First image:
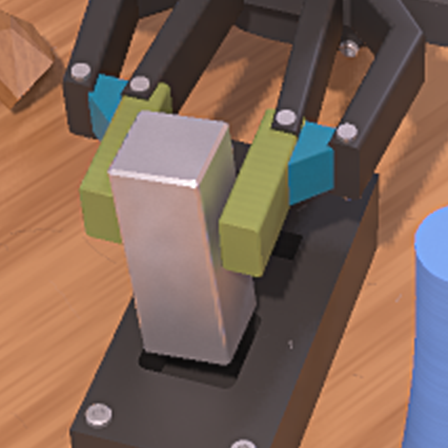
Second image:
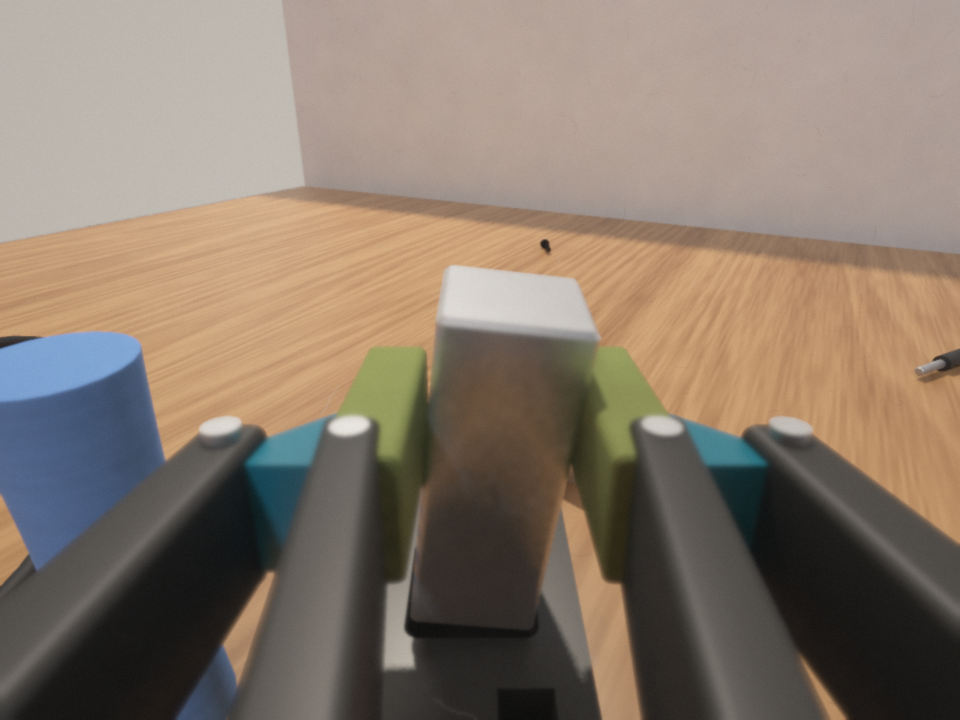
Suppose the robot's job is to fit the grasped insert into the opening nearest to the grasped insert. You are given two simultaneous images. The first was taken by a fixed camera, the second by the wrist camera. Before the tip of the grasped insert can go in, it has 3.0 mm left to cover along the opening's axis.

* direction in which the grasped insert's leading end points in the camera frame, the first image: [0.07, 0.69, 0.72]
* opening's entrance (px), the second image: (472, 584)
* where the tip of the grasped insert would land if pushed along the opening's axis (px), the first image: (201, 336)
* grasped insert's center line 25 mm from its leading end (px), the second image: (487, 479)
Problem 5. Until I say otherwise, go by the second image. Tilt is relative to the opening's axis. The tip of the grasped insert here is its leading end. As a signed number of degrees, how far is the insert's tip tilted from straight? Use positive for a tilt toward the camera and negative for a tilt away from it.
-3.0°
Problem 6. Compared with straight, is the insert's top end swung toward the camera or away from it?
The top end is swung toward the camera.
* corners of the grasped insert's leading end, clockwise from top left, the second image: (424, 535), (521, 544), (527, 628), (414, 620)
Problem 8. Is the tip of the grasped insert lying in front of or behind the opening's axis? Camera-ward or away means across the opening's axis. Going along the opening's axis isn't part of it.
in front
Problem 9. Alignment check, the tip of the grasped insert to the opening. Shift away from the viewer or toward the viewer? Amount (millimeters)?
away, 1 mm
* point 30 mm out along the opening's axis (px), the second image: (470, 460)
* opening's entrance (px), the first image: (200, 340)
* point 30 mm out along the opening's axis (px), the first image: (195, 260)
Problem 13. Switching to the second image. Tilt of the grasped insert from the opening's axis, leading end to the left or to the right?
left
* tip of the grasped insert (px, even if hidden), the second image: (472, 578)
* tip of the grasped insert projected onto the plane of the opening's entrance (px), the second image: (472, 590)
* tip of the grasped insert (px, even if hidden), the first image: (201, 328)
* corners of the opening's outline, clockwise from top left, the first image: (169, 291), (264, 315), (232, 390), (134, 366)
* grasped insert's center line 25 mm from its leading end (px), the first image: (188, 255)
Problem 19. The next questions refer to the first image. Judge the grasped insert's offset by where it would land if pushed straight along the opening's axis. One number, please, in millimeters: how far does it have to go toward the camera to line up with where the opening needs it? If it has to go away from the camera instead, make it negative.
+1 mm
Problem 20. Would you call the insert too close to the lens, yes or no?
No
